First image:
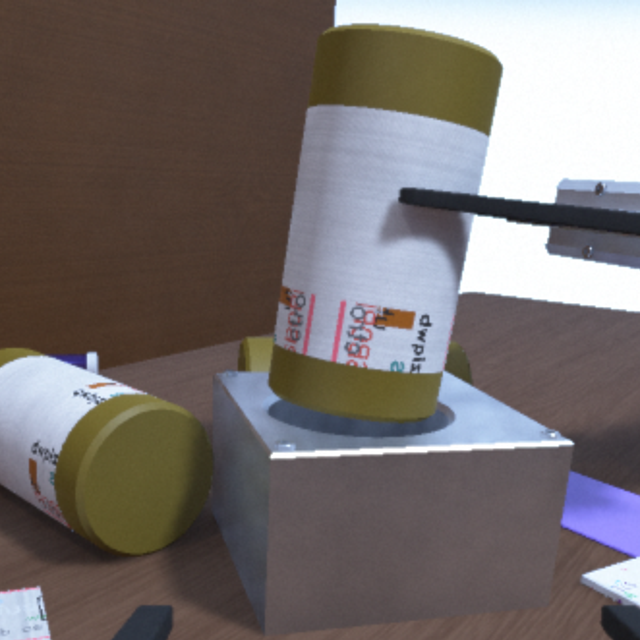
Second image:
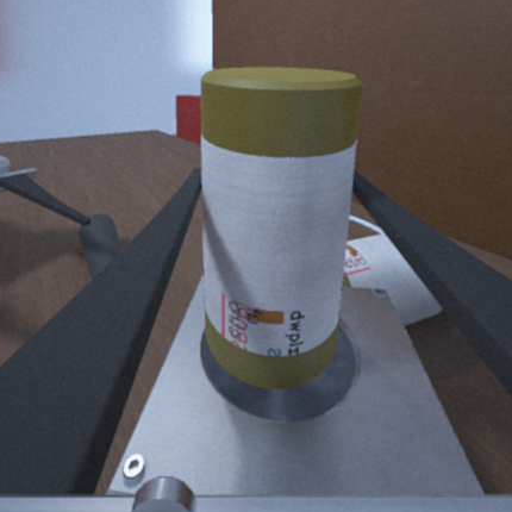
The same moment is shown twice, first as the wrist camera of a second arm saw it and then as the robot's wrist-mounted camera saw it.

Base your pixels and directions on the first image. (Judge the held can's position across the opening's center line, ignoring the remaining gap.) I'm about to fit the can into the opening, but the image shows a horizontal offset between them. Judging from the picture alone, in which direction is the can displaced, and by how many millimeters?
Left, 2.9 mm.
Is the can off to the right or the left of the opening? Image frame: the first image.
It's off to the left.
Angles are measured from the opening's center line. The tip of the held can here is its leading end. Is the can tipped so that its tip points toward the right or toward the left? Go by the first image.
Its tip points toward the left.
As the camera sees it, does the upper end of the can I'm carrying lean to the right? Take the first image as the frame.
Yes
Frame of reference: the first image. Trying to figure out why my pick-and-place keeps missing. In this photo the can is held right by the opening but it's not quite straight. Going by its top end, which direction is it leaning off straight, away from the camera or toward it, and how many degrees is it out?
Away from the camera, 4°
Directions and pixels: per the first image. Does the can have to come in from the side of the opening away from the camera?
No
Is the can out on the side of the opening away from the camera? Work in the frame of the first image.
No
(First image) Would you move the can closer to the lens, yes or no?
No
